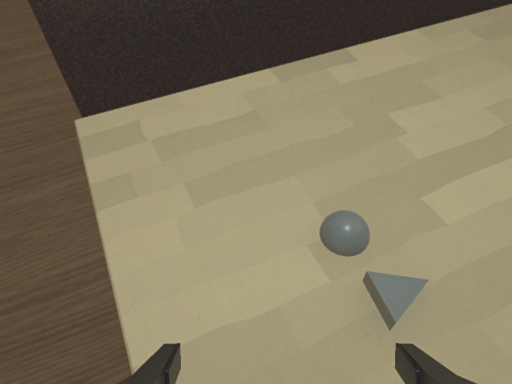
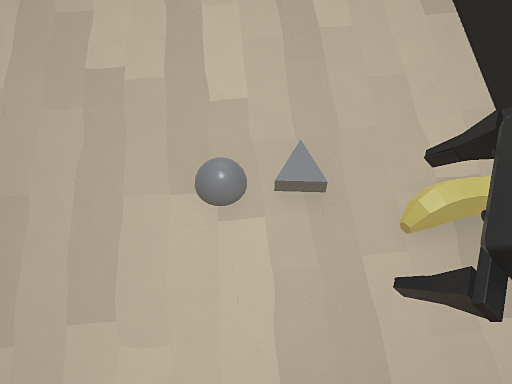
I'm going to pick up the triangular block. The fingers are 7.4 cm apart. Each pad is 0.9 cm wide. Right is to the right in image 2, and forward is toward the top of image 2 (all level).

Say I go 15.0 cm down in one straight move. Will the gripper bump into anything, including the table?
Yes
